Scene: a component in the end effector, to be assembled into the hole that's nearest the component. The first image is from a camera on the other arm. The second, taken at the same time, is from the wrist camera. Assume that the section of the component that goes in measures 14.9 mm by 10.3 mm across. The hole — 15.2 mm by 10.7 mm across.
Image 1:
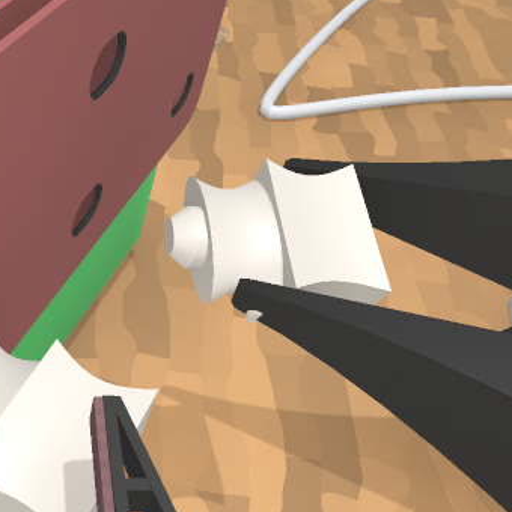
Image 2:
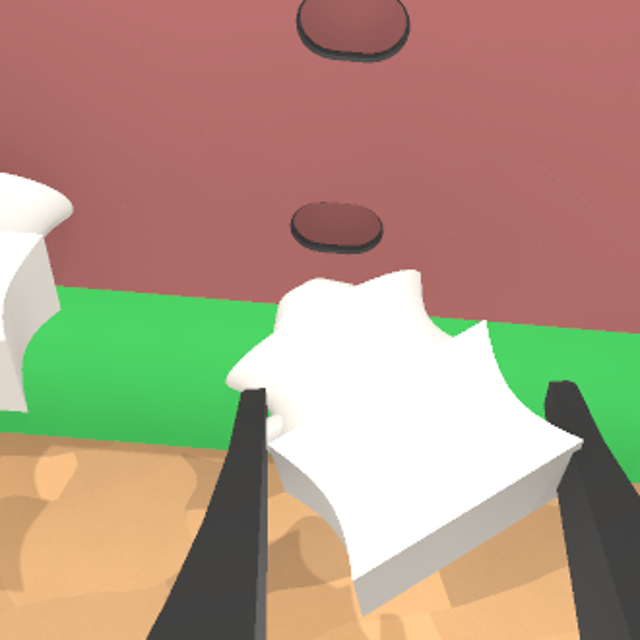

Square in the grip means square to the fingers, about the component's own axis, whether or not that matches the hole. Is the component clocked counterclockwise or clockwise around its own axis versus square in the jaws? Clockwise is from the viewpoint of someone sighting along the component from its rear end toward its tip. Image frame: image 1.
Counterclockwise
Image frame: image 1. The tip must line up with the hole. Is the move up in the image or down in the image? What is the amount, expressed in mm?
Down, 1.8 mm
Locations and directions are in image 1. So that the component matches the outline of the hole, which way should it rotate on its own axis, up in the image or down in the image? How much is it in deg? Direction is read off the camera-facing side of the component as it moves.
Up, 11°
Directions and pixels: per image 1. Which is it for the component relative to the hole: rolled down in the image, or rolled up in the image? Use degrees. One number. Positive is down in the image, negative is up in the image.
11
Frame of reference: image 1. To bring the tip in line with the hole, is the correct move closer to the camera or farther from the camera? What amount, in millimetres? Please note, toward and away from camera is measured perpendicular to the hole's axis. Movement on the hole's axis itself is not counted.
Farther, 7.5 mm
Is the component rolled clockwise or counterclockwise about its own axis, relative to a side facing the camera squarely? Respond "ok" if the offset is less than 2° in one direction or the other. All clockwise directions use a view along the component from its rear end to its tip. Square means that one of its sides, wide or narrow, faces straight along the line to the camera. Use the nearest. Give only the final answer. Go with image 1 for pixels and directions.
Clockwise
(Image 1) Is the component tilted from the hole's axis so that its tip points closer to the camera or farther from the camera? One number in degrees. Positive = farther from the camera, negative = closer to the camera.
-29
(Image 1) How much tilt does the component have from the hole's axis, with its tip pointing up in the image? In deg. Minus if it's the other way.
-19
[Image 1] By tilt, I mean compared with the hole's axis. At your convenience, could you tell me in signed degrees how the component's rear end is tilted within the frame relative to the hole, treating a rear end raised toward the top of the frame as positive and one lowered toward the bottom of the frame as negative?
+19°
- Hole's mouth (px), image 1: (87, 210)
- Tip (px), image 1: (168, 236)
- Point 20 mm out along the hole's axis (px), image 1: (160, 241)
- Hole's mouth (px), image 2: (336, 229)
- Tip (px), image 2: (302, 296)
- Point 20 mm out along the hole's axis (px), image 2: (329, 314)
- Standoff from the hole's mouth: 22.6 mm
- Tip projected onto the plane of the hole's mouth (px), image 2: (313, 198)
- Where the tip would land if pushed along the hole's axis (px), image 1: (81, 199)
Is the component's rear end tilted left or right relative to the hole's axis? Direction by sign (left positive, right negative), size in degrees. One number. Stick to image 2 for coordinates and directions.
-34
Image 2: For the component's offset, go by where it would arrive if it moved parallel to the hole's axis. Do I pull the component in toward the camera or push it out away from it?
Push it out away from the camera, 6.3 mm.
